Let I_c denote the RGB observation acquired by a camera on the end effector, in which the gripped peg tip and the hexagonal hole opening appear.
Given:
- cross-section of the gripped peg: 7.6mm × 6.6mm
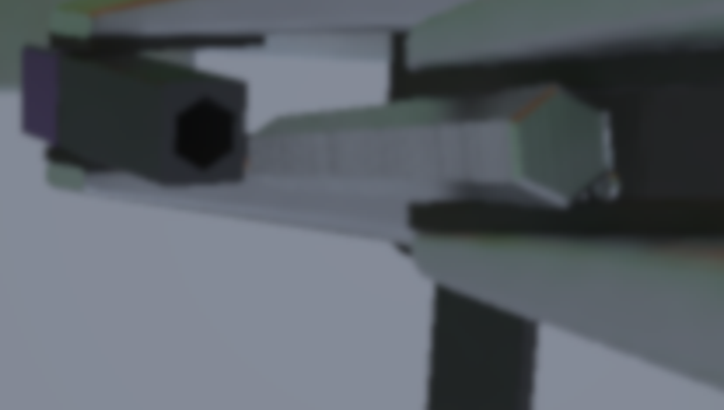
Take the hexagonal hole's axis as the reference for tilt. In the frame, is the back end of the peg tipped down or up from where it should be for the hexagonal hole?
up
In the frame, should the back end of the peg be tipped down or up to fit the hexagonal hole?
down
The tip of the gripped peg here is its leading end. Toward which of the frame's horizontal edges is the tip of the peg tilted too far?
Toward the bottom edge
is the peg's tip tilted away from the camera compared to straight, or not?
yes
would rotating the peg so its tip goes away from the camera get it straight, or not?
no
